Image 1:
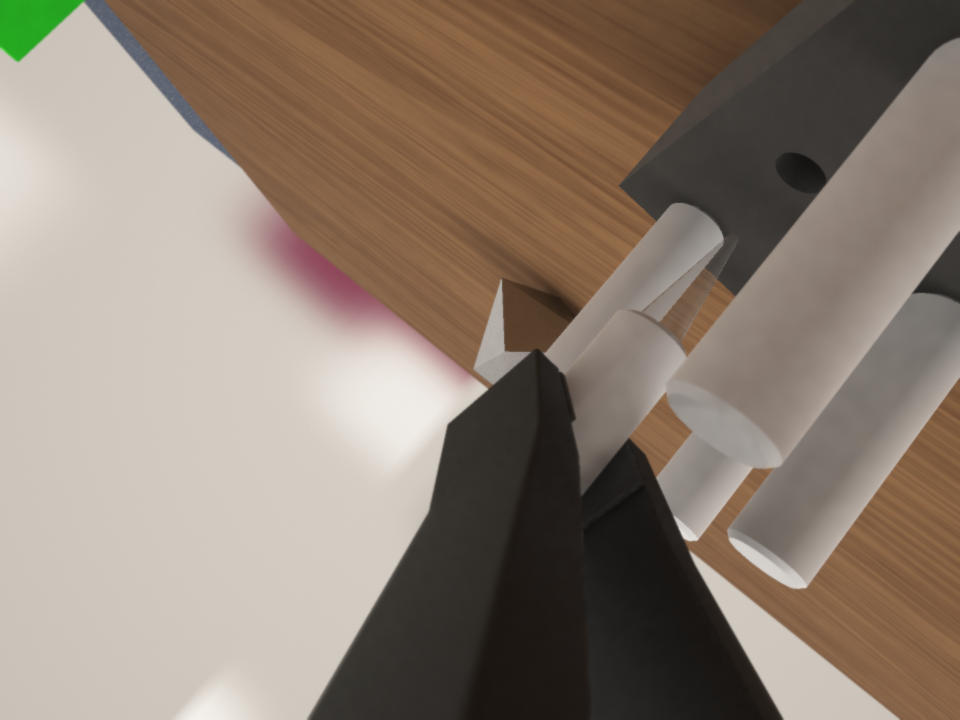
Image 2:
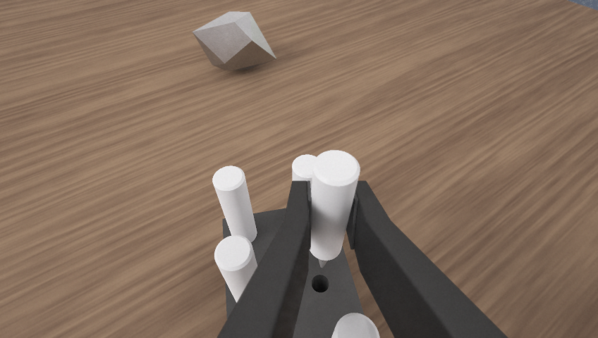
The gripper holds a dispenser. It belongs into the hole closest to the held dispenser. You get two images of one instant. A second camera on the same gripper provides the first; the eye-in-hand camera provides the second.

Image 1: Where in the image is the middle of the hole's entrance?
(800, 173)
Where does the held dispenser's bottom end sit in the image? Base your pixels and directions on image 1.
(734, 237)
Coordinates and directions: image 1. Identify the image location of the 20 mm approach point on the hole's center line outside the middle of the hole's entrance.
(727, 262)
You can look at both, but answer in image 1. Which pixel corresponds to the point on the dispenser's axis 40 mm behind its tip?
(582, 422)
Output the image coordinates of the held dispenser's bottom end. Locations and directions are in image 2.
(322, 266)
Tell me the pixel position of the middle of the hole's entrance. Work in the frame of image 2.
(320, 283)
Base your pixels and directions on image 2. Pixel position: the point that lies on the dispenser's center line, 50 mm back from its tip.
(330, 209)
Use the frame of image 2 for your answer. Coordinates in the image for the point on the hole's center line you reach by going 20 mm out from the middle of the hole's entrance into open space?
(322, 267)
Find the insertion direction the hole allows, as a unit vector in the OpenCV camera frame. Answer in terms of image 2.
[0.00, 0.64, 0.77]
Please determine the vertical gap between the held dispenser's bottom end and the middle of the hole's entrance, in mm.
14.3 mm
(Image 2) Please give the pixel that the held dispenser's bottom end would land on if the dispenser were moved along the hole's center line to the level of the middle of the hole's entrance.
(320, 277)
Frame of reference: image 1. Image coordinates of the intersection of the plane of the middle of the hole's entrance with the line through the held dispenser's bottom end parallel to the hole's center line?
(785, 175)
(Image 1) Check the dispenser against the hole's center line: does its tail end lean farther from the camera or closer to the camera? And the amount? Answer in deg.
0 degrees
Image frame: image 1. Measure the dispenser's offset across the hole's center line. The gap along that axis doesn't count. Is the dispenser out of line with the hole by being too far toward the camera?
No
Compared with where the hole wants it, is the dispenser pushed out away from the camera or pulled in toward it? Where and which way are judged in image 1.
Pushed out
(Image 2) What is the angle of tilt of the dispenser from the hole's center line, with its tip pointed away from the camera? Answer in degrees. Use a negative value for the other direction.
0
